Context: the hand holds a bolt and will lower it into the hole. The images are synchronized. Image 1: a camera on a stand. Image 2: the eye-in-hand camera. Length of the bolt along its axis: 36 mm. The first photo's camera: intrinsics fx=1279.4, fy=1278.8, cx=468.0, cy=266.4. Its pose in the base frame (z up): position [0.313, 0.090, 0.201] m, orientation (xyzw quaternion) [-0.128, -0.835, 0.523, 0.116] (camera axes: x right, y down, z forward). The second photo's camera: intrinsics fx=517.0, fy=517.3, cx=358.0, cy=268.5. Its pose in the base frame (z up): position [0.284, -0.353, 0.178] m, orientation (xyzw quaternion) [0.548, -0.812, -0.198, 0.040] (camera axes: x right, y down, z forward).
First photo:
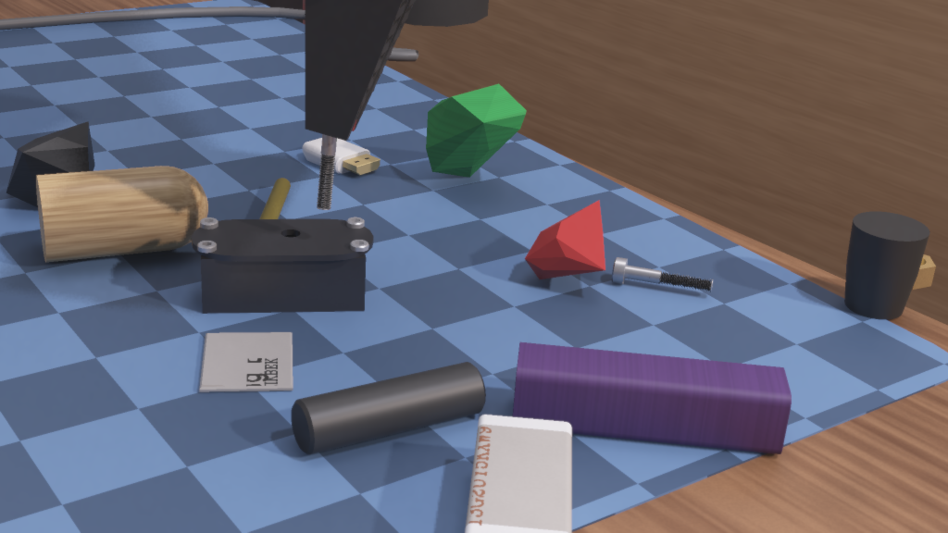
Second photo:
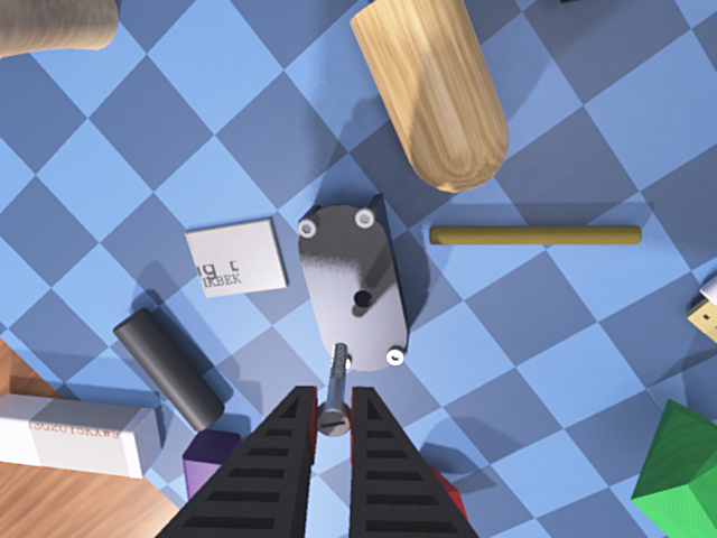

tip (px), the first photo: (323, 208)
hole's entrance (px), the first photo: (290, 233)
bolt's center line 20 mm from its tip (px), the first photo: (328, 149)
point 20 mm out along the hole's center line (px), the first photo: (290, 178)
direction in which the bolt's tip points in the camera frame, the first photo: [-0.12, 0.94, 0.31]
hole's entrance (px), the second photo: (363, 298)
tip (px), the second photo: (340, 348)
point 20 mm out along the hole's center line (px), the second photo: (353, 326)
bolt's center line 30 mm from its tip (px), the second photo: (334, 409)
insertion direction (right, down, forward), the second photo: [0.15, -0.37, 0.92]
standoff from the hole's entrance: 12.6 mm
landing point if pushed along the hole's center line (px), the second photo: (347, 329)
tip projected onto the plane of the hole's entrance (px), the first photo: (323, 242)
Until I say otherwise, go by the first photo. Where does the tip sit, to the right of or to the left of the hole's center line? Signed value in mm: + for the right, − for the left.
10.9
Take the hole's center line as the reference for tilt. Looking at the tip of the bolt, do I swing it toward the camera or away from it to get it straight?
Away
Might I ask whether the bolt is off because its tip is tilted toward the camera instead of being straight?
Yes
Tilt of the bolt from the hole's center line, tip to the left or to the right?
left
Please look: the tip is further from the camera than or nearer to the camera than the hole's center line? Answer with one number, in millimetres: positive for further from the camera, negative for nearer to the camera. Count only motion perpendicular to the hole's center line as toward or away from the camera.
-7.5
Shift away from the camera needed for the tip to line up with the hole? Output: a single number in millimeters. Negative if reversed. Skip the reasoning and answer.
7.5
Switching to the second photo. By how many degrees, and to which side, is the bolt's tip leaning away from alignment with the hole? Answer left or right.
8 degrees, left
